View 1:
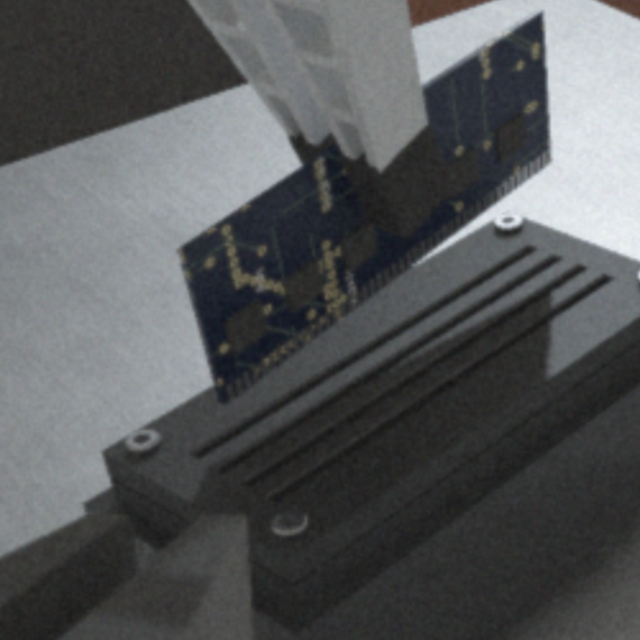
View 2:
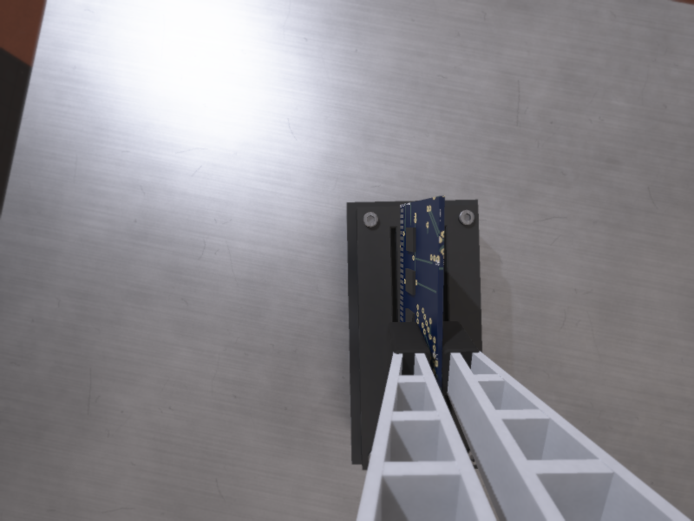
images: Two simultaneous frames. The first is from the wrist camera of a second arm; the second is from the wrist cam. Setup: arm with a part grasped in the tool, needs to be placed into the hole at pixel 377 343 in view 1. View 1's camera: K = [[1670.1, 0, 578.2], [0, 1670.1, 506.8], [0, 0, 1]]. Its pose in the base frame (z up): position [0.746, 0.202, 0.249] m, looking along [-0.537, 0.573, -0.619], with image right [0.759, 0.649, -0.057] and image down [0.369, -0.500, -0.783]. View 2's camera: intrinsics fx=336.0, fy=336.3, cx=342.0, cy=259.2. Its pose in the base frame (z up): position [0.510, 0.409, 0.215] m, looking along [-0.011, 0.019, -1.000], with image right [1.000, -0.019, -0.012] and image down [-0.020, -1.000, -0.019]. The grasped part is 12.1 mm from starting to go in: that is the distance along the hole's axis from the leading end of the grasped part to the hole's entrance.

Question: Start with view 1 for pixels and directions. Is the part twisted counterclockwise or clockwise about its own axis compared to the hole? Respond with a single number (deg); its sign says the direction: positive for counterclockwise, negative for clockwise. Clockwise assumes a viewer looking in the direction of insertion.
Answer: 0
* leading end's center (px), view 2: (401, 324)
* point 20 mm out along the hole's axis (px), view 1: (363, 253)
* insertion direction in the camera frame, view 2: [0.01, 0.02, 1.00]
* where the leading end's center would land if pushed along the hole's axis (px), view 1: (404, 328)
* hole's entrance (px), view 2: (396, 336)
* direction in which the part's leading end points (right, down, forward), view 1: [0.03, 0.67, 0.75]
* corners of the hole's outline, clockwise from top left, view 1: (199, 448), (522, 249), (530, 252), (206, 452)
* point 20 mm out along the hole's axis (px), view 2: (404, 348)

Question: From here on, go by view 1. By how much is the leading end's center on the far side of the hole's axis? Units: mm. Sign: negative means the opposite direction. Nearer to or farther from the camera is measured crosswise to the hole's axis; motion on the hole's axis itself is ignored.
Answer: 4.1

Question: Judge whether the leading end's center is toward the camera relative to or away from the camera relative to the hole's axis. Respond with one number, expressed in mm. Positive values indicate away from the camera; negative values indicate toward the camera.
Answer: 4.1
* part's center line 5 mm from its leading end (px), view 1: (393, 254)
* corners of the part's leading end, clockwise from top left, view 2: (400, 210), (404, 210), (403, 430), (399, 431)
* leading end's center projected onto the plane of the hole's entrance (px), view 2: (397, 319)
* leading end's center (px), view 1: (396, 275)

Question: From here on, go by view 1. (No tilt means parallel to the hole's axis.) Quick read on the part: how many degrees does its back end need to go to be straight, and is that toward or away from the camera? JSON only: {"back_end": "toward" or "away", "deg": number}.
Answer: {"back_end": "away", "deg": 10}

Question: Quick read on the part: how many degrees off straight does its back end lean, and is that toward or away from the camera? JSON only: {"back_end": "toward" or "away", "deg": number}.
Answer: {"back_end": "toward", "deg": 10}

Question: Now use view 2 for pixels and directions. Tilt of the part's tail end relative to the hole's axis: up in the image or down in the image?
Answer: down

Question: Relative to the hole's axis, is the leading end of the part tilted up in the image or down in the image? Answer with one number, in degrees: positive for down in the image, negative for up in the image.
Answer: -7

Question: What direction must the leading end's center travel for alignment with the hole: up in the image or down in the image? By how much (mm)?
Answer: down, 7.0 mm

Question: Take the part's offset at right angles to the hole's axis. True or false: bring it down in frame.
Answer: True
